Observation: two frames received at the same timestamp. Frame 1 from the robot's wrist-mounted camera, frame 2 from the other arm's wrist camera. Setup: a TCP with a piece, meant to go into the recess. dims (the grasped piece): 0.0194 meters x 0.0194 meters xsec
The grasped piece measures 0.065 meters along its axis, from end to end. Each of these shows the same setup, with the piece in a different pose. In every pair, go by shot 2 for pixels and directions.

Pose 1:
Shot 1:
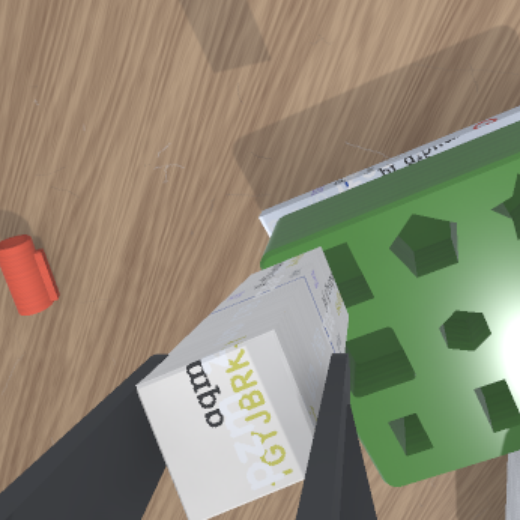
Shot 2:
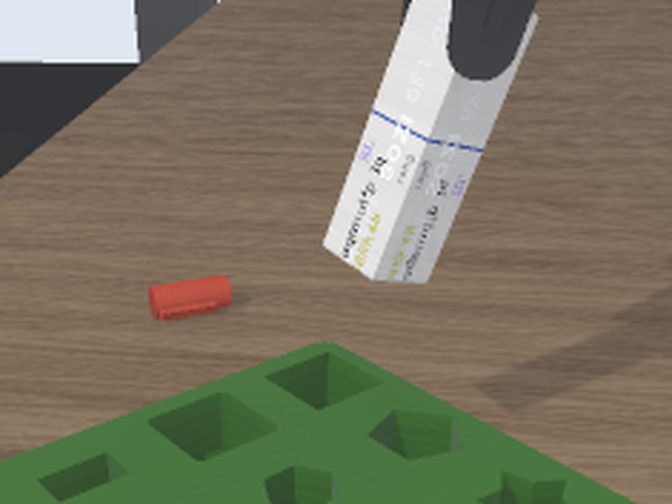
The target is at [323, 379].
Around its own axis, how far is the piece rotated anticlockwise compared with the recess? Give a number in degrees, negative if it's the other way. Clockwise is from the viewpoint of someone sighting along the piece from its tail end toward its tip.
-2

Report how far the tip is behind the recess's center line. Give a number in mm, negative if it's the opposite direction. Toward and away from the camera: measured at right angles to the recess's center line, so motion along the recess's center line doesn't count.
+9

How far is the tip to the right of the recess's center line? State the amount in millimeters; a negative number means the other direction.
+12

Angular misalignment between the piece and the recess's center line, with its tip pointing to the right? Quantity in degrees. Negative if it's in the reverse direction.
-19

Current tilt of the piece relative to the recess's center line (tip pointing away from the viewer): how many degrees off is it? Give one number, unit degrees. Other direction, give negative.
-6

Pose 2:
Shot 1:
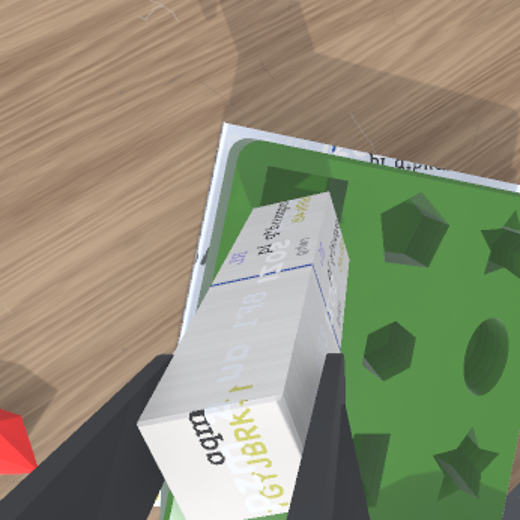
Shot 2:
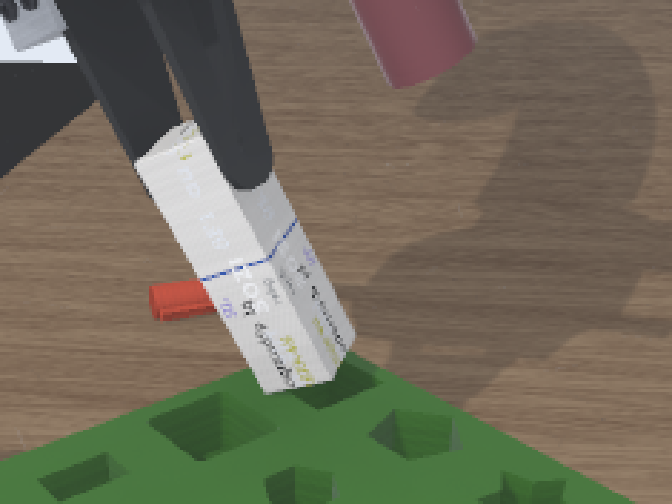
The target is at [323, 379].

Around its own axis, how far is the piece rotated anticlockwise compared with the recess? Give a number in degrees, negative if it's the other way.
+29

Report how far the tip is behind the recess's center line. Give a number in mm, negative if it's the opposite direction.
-3

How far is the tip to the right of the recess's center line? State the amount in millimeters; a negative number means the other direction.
-3

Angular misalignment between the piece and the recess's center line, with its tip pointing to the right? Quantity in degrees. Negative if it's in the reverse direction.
+26

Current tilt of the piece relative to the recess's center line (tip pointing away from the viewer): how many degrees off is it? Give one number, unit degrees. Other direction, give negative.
0

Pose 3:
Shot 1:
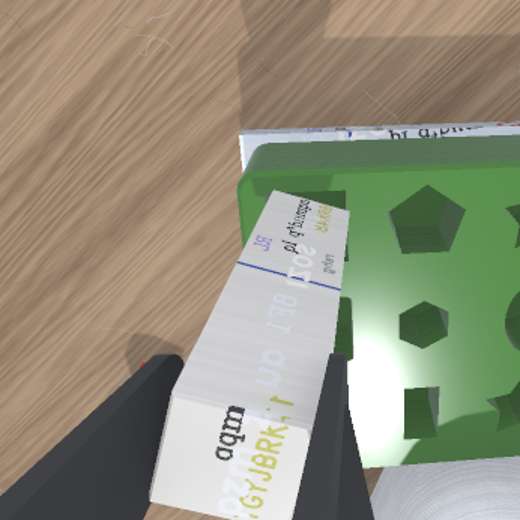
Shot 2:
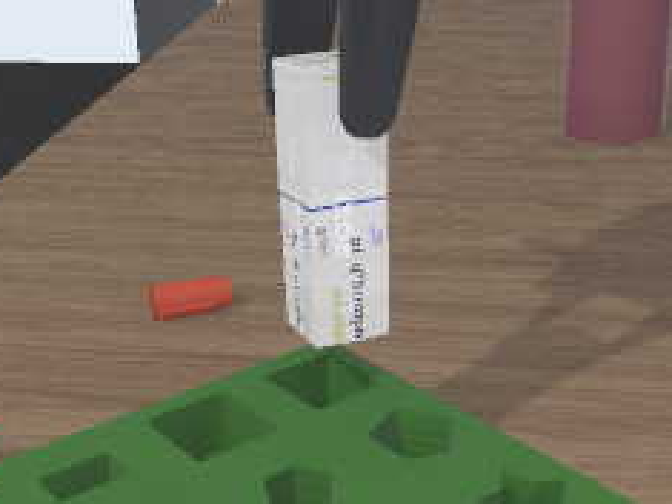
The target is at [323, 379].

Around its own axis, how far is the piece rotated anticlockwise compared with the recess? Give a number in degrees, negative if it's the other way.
-18

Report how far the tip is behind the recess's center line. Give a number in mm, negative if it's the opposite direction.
+4

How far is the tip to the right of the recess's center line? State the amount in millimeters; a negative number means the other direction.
+3

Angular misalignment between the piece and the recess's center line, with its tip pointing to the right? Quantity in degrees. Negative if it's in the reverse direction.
+3

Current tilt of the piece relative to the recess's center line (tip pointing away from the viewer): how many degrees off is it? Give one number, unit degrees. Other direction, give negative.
-4

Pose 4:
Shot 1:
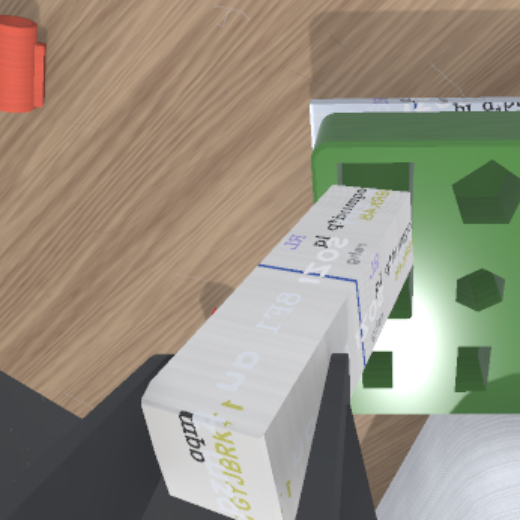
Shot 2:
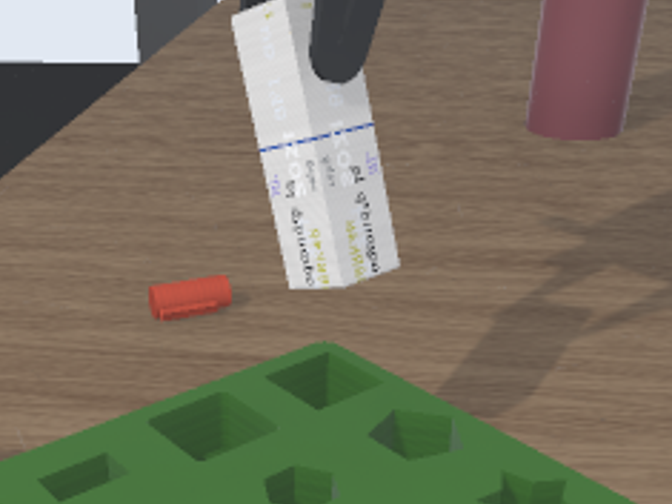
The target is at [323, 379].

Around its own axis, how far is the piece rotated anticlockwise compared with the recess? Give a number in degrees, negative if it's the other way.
+4

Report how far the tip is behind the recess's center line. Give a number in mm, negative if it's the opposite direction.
+5

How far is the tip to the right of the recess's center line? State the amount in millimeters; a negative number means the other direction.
+5

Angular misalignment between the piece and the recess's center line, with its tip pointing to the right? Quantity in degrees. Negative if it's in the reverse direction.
+13

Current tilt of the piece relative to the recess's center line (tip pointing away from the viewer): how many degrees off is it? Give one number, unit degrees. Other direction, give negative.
-15
